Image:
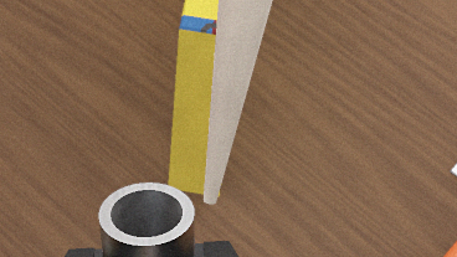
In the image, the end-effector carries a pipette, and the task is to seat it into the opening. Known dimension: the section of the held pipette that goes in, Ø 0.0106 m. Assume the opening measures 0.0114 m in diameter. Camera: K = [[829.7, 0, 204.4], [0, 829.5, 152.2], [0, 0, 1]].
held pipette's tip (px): [209, 200]
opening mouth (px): [146, 212]
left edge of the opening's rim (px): [110, 213]
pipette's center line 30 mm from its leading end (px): [241, 23]
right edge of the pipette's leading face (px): [216, 201]
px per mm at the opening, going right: 6.3
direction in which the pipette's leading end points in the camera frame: [-0.15, 0.88, 0.45]

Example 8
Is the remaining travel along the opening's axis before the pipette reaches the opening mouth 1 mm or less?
yes
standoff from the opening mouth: 0.4 mm
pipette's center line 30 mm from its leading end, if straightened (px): [211, 36]
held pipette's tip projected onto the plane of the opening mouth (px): [209, 202]

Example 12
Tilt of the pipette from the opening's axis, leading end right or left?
left

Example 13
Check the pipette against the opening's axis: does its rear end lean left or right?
right

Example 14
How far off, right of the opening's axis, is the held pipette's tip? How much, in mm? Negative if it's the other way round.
10.1

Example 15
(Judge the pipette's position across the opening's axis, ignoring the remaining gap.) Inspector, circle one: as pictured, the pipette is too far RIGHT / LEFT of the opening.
Right

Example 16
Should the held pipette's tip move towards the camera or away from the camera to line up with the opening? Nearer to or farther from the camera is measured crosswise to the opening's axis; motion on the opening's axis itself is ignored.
towards

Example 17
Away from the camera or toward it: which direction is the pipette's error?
Away from the camera.

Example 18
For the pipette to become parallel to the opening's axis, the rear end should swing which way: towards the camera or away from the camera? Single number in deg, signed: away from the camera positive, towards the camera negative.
-10

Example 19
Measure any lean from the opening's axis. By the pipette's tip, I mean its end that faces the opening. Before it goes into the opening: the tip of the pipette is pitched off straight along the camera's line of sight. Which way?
Toward the lens
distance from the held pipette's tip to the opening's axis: 10.3 mm
